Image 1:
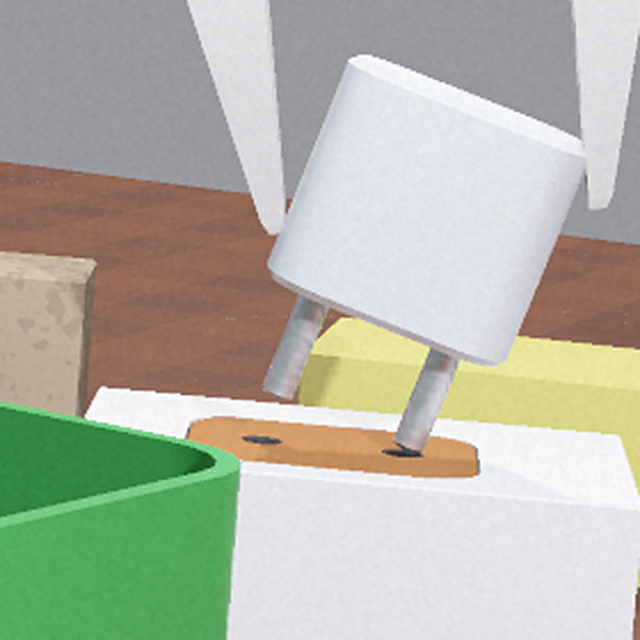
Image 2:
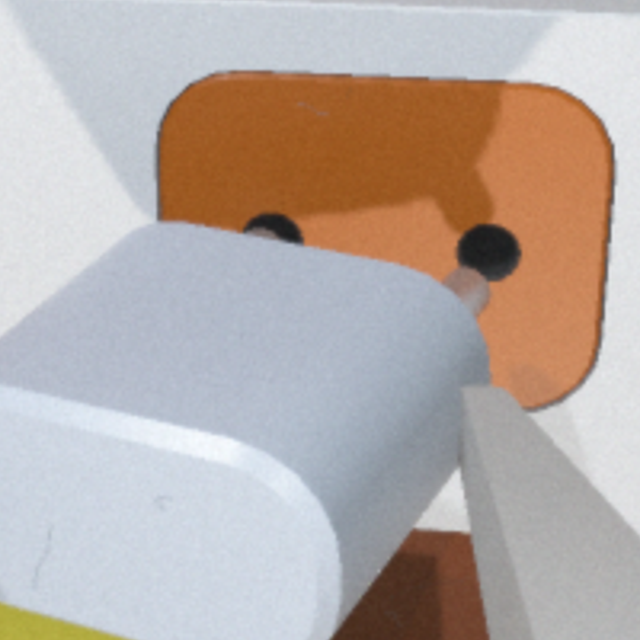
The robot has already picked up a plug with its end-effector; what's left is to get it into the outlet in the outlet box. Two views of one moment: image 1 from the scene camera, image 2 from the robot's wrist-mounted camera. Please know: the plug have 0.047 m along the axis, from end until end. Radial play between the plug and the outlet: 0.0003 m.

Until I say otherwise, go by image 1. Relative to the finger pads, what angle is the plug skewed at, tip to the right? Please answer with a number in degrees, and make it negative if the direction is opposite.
-27
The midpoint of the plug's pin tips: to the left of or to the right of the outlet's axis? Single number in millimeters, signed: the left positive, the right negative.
-0.9
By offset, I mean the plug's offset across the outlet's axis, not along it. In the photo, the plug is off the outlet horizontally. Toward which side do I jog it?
The left side
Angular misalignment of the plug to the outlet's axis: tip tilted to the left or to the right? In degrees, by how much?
Left, 17°
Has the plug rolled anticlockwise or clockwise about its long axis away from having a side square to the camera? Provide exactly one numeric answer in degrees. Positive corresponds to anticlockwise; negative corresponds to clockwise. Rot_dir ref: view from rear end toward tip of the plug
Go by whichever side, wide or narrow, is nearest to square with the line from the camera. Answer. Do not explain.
3
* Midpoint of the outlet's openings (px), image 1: [332, 446]
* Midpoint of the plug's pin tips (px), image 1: [341, 421]
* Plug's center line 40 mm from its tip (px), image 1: [452, 149]
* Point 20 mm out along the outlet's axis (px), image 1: [344, 300]
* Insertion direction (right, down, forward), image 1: [-0.07, 0.99, 0.11]
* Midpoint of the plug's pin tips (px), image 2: [365, 268]
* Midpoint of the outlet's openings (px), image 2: [379, 247]
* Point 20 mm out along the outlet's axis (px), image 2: [357, 352]
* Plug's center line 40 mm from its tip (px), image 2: [152, 486]
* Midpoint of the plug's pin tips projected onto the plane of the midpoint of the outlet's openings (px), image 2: [368, 251]
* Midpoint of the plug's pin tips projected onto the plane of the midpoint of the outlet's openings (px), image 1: [339, 446]
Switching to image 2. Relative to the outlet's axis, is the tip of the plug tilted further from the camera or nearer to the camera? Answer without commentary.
Nearer
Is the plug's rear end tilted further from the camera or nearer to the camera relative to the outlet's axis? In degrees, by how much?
Further, 3°
